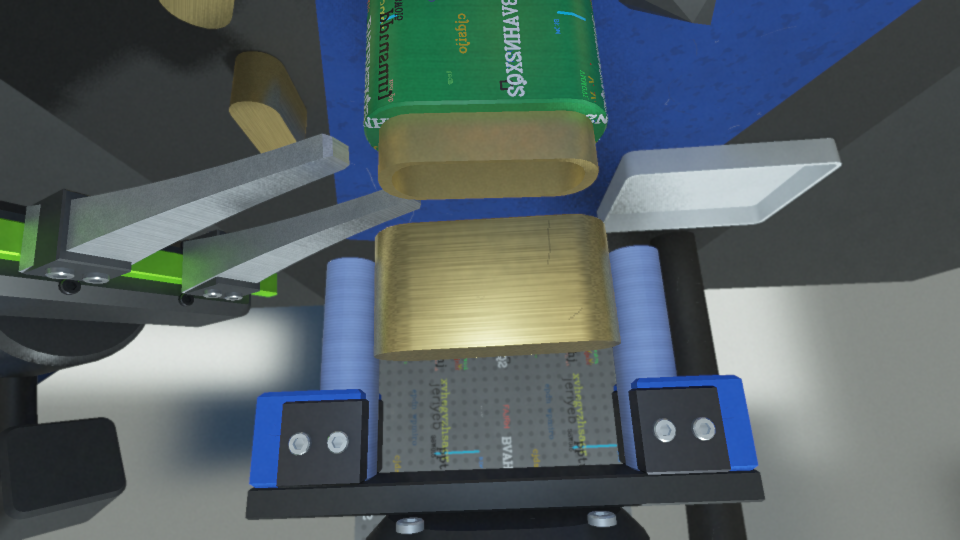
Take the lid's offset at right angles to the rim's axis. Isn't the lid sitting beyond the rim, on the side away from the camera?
Yes
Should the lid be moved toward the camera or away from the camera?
toward the camera
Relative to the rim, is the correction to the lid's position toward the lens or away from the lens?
Toward the lens
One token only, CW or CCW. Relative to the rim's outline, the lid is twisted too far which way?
CCW
